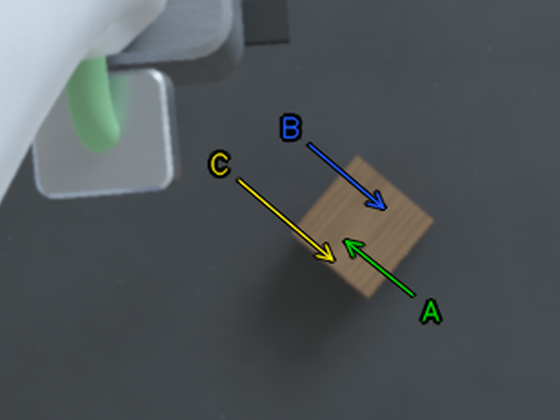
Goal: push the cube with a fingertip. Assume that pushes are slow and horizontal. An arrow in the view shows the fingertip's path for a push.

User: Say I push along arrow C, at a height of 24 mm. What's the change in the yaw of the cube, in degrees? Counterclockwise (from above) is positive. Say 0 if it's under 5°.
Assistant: 42
